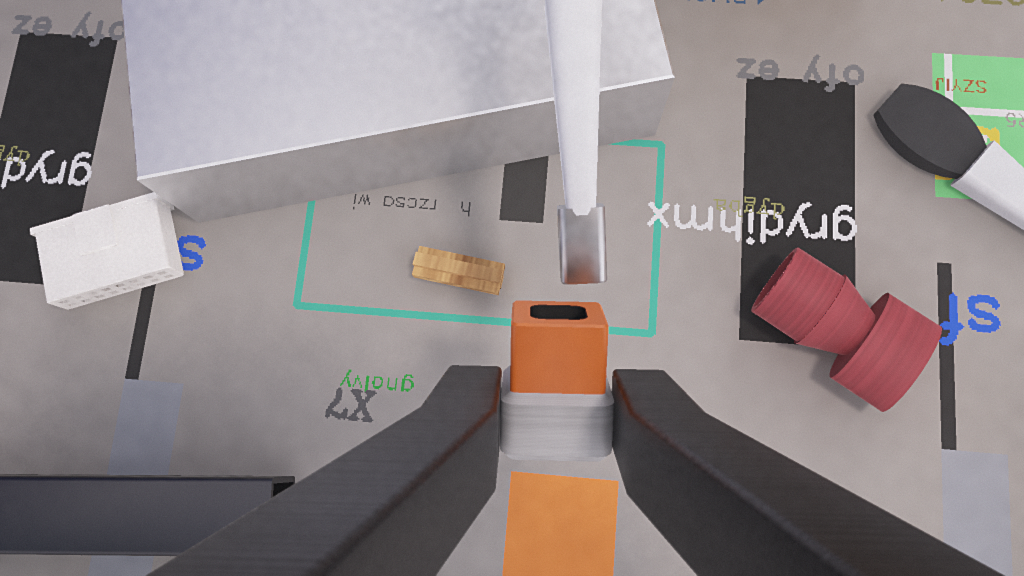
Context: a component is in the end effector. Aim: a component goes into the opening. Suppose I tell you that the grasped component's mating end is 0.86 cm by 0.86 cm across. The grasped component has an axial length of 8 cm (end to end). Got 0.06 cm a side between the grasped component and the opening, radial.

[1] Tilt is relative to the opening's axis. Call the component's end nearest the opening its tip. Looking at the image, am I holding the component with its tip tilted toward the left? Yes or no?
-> No
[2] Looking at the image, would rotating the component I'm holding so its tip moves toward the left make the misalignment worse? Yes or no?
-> No
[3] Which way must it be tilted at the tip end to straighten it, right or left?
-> left
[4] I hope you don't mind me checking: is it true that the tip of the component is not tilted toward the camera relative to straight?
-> No
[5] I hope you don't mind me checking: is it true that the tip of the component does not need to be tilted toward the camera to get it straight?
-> Yes
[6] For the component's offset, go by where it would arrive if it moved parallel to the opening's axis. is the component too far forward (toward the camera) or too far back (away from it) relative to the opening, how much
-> too far back, 13.9 mm
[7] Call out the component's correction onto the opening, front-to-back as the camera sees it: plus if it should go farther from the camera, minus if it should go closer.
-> -13.9 mm
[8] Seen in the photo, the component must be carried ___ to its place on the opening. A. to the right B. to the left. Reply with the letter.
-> B
